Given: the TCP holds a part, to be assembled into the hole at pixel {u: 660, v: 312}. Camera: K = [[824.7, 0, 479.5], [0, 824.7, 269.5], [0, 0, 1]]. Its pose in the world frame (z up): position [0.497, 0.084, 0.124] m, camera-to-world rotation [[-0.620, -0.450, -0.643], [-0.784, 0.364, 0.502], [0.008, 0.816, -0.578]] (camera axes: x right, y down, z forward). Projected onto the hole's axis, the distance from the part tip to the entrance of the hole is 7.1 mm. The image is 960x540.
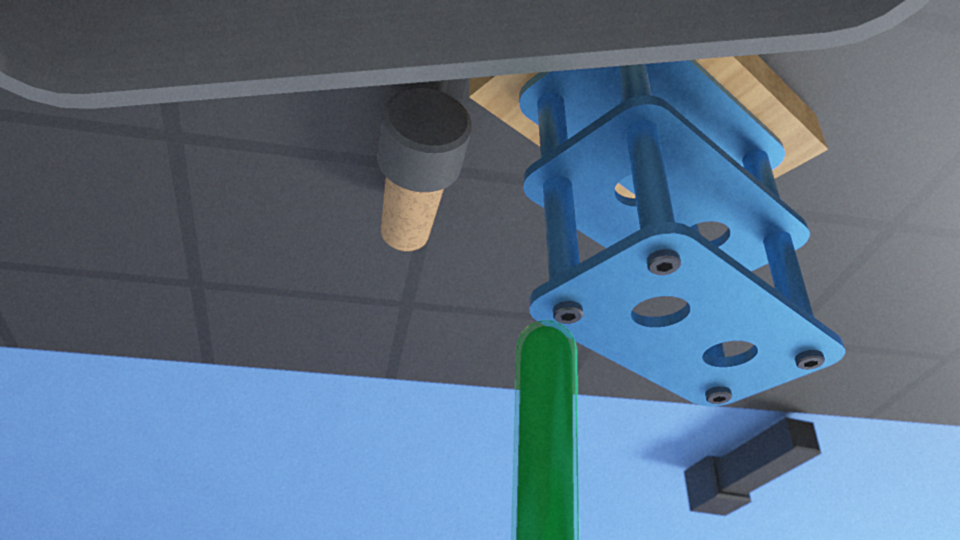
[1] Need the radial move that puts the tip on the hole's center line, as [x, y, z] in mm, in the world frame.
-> [-18.0, -9.2, 0.0]
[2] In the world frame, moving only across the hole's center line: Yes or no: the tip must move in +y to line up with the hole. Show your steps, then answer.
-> Move right ≈ 16.5 mm, along [-0.47, -0.88, 0.00]
Move away from the camera ≈ 11.7 mm, along [-0.88, 0.47, 0.00]
y: 16.5 × -0.88 + 11.7 × 0.47 = -9.0 mm
Final answer: No
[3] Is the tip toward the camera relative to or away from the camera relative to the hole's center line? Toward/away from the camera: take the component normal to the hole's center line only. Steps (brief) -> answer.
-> Tip at (546, 323), hole at (660, 312)
Gap along the axis ≈ 7.1 mm
Pushed straight in, it lands at (543, 281)
Its miss has a component of 42.8 px toward the camera
Scale that way ≈ 3.67 px/mm
Offset = 42.8 / 3.67 = 11.7 mm
Final answer: Toward
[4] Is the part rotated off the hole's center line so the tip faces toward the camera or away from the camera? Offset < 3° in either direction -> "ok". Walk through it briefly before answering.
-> If it were straight, the part would be seen about 59° from end-on
It's seen about 63° from end-on
Its back end leans 63 - 59 = 4° away from the camera, so its tip points toward the camera
Final answer: Toward
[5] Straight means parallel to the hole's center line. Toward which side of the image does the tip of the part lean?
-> Right
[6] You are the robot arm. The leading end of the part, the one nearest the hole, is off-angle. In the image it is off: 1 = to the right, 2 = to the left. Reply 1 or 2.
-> 1
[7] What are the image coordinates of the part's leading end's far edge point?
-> (548, 329)
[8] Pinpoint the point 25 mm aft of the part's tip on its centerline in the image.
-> (545, 503)
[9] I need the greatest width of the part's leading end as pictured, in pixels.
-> 27 px
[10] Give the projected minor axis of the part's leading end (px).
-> 12 px
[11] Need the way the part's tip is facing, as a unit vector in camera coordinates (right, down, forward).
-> [0.05, -0.86, 0.51]
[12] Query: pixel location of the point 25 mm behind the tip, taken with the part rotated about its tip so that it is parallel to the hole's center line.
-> (557, 499)
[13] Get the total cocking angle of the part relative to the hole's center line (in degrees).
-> 5°
